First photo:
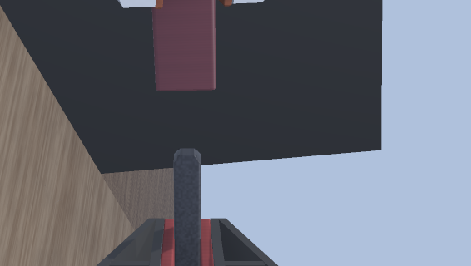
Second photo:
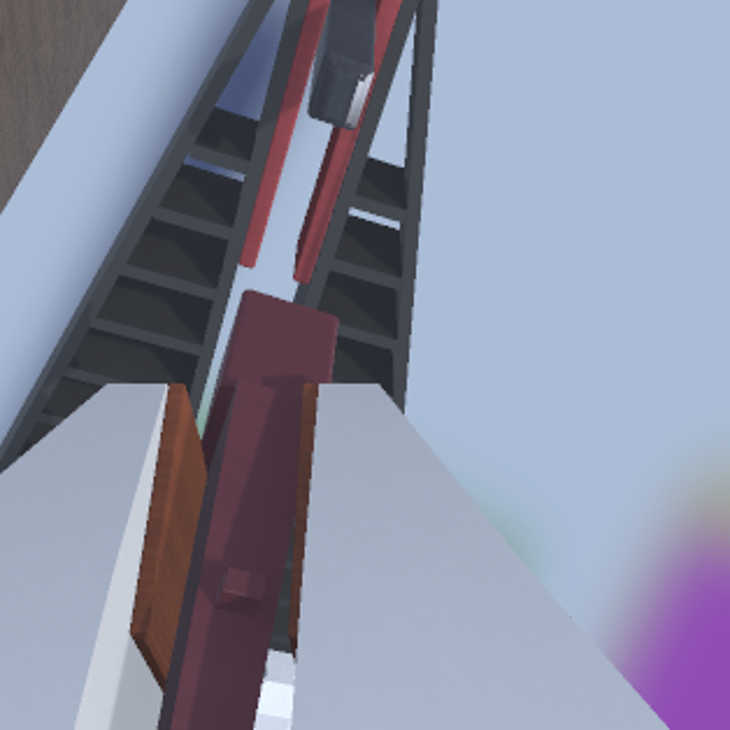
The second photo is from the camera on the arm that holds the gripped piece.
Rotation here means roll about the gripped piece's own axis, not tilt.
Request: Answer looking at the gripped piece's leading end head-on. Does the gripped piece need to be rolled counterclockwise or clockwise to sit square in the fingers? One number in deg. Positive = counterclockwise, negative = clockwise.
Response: -20
